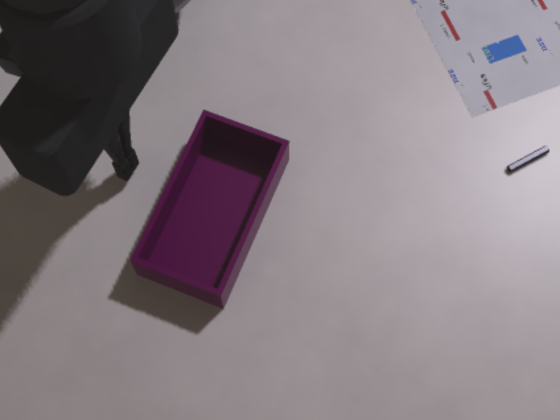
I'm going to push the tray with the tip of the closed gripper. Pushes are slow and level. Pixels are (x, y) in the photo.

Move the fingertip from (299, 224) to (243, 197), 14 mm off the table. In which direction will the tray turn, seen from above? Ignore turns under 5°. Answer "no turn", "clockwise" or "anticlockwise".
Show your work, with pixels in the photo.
In the photo, it goes mostly left.
The center of mass is at (213, 209).
The push's line passes above the center of mass.
Pushing left, above the center of mass, turns it counterclockwise.
Answer: anticlockwise
